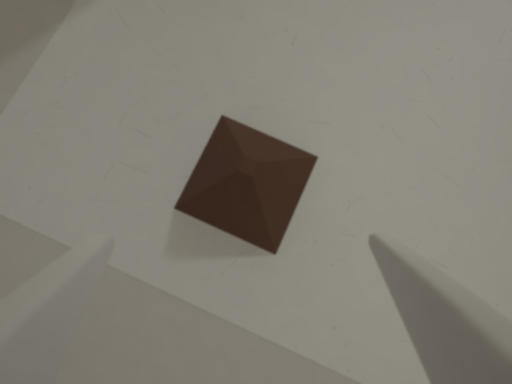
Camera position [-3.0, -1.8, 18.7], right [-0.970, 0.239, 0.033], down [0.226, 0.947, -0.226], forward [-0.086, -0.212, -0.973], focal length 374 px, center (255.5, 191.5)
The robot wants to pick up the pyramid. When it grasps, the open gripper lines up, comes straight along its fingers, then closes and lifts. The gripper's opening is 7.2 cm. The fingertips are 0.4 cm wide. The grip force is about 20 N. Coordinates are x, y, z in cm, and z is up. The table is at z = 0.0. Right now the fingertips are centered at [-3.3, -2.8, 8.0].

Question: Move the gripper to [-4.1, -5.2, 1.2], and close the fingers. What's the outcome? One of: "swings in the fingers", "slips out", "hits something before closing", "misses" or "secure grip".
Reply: slips out

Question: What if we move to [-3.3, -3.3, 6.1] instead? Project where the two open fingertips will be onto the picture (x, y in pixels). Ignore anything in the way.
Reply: [132, 234] and [346, 232]
